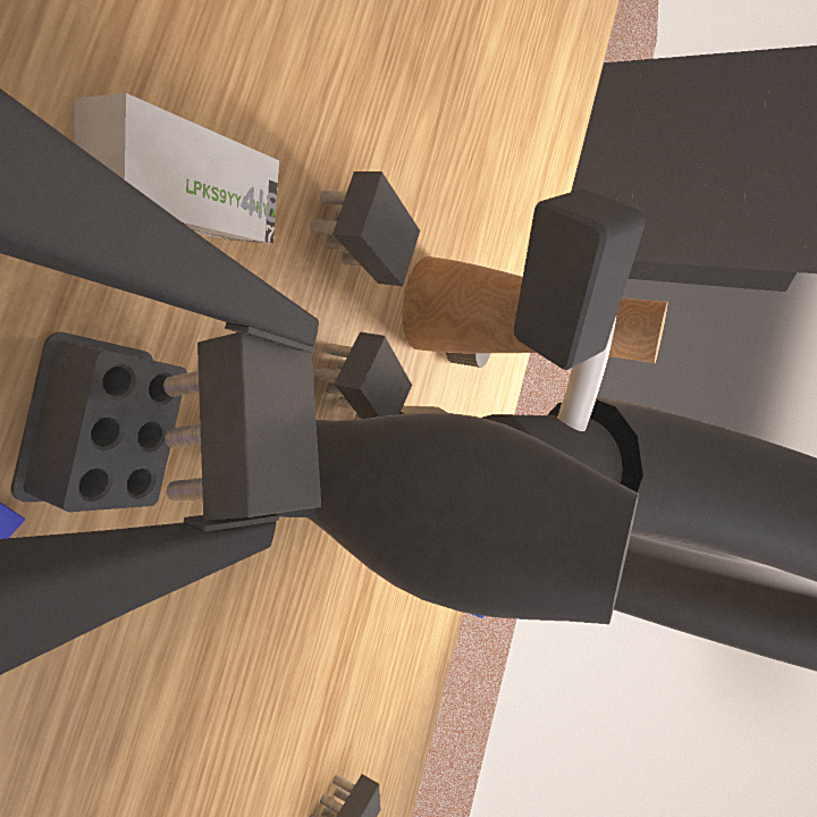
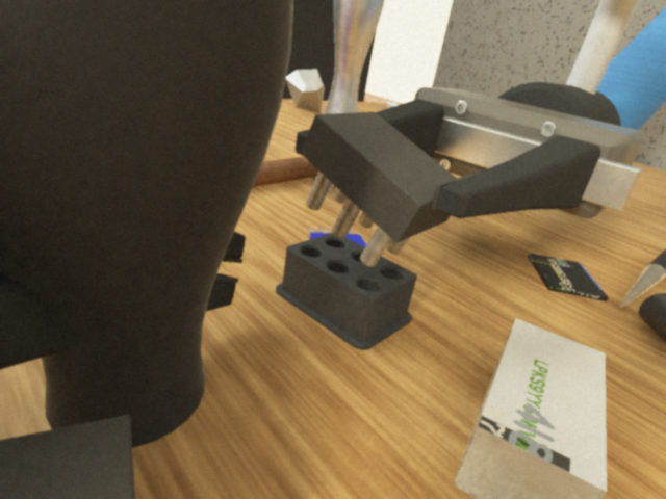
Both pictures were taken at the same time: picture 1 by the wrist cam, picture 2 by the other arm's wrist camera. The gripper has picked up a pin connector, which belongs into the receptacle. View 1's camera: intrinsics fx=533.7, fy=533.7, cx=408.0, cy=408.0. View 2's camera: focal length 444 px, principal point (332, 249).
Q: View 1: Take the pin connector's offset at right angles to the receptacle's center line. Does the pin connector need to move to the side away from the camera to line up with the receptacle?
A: No
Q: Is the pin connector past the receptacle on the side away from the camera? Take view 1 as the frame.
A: Yes
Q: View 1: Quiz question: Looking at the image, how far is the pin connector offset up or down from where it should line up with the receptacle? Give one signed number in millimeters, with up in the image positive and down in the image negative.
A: +3.3 mm
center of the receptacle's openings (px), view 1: (130, 434)
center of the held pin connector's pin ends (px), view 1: (193, 439)
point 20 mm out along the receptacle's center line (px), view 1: (189, 453)
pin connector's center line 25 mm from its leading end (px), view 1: (278, 426)
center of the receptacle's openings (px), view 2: (351, 261)
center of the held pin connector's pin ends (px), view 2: (352, 227)
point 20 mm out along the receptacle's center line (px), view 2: (362, 203)
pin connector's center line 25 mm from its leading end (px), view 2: (391, 156)
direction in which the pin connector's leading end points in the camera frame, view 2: [-0.38, 0.70, 0.60]
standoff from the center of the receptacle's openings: 14.3 mm
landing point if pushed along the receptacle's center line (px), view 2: (344, 269)
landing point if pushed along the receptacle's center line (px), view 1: (153, 426)
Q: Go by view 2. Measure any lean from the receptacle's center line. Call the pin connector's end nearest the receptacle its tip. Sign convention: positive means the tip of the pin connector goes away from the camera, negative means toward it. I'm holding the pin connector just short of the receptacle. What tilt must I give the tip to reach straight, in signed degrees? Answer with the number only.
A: -11.4
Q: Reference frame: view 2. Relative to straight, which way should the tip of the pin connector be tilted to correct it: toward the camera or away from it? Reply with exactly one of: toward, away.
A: toward
